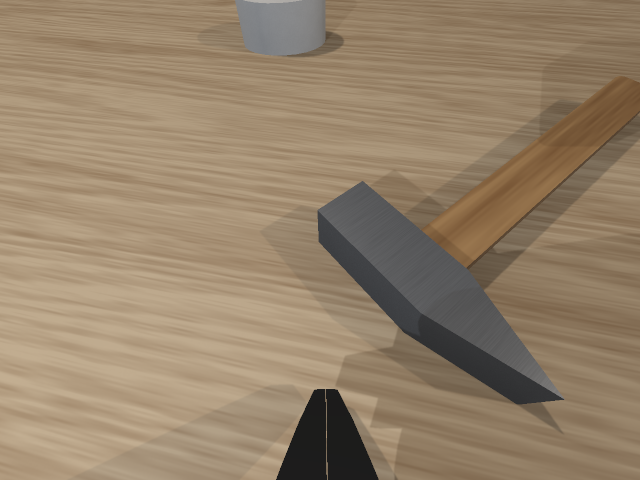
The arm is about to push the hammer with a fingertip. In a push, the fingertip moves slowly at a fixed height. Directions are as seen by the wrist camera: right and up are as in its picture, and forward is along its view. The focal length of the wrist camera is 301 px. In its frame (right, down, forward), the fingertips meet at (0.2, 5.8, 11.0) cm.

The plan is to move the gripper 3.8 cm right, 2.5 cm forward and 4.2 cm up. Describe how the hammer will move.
It slides along with almost no turn.

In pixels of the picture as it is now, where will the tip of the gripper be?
(409, 275)
